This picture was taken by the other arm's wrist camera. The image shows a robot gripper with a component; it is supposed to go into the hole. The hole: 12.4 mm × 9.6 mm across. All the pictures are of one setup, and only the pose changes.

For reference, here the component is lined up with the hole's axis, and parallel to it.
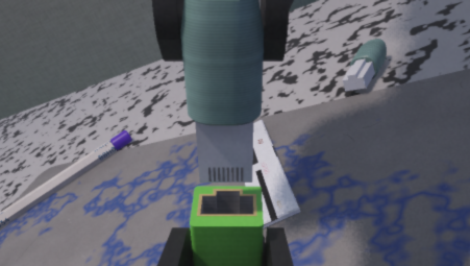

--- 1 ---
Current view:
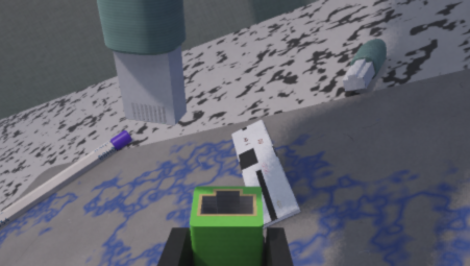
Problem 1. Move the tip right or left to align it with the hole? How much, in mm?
right, 14 mm

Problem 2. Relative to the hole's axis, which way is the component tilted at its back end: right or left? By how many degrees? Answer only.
0°

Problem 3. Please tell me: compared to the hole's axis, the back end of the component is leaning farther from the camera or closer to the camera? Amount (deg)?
0°

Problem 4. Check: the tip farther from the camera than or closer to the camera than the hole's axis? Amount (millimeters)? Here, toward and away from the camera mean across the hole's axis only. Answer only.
farther, 8 mm
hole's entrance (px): (227, 204)
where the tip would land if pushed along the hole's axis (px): (166, 189)

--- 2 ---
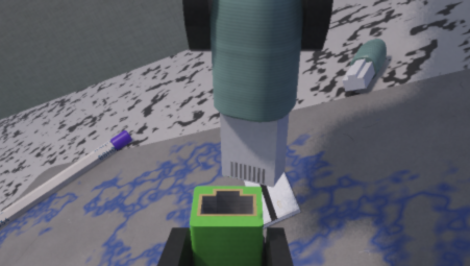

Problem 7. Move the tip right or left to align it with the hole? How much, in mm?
left, 6 mm

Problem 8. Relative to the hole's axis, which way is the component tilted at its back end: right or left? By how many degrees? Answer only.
0°

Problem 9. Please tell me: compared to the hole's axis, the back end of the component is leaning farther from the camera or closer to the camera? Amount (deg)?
0°

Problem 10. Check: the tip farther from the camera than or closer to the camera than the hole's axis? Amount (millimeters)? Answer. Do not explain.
closer, 5 mm
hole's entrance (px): (227, 204)
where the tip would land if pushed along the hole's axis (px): (252, 218)

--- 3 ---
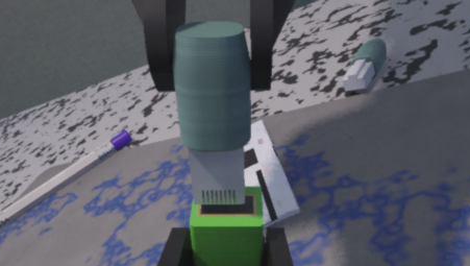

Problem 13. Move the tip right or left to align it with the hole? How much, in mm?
right, 2 mm

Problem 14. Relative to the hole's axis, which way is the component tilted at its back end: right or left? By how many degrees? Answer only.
left, 1°

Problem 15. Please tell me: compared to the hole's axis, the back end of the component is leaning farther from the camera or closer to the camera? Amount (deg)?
farther, 2°

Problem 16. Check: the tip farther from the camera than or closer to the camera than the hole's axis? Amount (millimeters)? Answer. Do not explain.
0 mm
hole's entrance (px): (227, 204)
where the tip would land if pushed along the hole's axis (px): (220, 204)

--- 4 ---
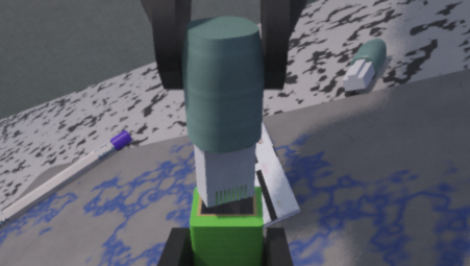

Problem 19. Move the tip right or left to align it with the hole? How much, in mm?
0 mm

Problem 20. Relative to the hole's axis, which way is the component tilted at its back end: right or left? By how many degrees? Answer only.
0°

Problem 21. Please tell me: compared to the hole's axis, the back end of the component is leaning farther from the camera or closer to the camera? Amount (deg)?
closer, 2°

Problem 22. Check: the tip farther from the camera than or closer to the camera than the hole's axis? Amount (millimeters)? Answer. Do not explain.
0 mm
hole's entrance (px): (227, 204)
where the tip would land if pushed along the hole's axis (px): (226, 205)

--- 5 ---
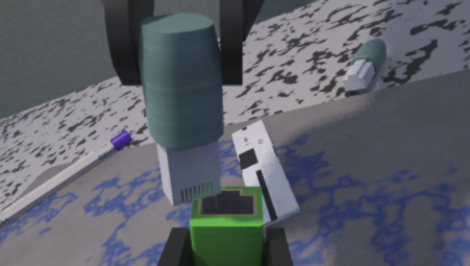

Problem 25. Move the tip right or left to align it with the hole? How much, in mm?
right, 8 mm

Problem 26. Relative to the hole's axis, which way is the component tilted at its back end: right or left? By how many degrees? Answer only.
0°

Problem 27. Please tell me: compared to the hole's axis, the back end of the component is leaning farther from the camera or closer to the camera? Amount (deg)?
0°
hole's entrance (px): (227, 204)
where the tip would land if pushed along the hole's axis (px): (193, 206)

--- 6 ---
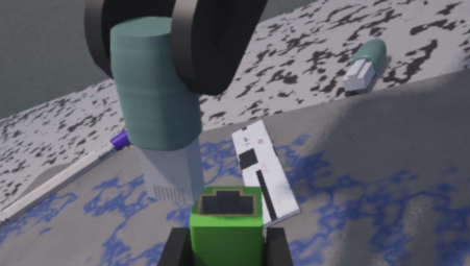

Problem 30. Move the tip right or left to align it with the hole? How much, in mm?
right, 12 mm

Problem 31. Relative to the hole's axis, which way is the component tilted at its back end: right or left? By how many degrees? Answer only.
left, 3°

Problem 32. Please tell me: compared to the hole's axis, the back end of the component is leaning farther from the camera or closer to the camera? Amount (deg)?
0°

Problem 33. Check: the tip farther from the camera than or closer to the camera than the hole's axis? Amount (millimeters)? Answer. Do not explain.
farther, 2 mm
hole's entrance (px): (227, 204)
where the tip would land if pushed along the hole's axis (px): (178, 204)

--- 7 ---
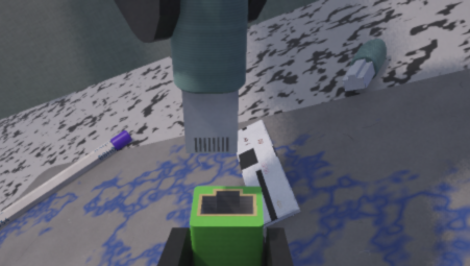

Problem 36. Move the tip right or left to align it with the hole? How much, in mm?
right, 3 mm

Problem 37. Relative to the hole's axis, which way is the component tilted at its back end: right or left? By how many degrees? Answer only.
right, 1°

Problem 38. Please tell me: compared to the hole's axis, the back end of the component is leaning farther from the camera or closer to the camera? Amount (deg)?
0°

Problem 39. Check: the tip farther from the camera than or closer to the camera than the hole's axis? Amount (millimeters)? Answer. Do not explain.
farther, 7 mm
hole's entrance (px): (227, 204)
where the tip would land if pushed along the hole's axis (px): (213, 189)
